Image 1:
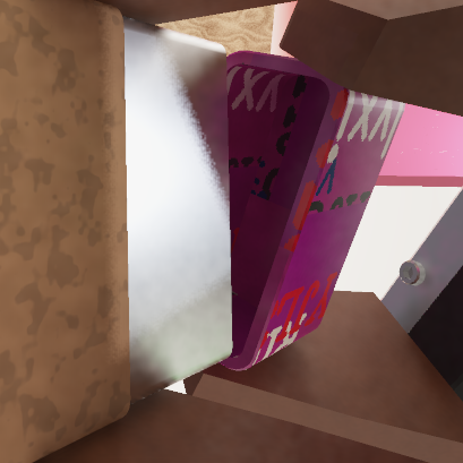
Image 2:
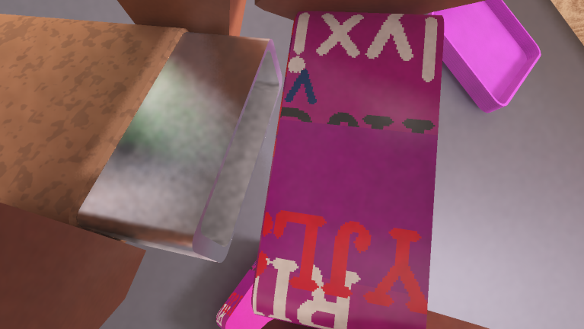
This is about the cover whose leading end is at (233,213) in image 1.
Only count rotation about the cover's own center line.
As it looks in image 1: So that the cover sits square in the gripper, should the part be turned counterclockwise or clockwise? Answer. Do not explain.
clockwise
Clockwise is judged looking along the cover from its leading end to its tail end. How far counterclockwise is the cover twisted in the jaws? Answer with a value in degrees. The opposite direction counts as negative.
10
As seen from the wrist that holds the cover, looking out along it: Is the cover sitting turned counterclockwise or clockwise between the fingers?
clockwise
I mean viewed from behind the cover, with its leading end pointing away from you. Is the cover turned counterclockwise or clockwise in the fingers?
clockwise
